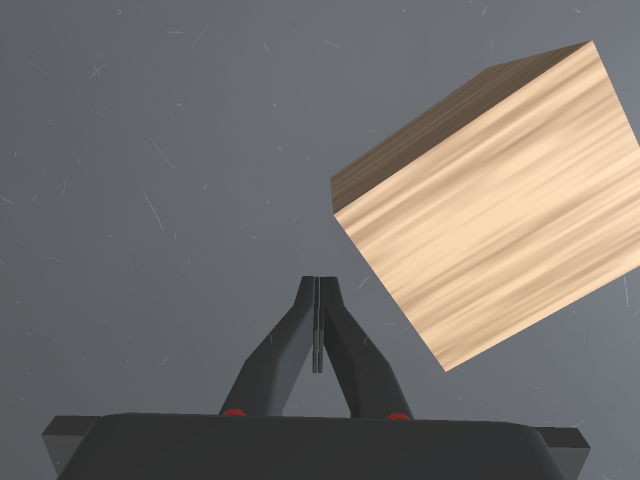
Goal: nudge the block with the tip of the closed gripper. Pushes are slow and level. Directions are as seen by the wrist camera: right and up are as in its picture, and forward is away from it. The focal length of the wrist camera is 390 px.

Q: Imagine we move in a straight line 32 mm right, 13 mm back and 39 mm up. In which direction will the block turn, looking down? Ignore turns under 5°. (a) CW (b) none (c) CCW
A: a

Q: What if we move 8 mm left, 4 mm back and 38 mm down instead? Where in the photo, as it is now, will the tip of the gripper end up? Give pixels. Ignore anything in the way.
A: (298, 395)

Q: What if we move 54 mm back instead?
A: (318, 324)
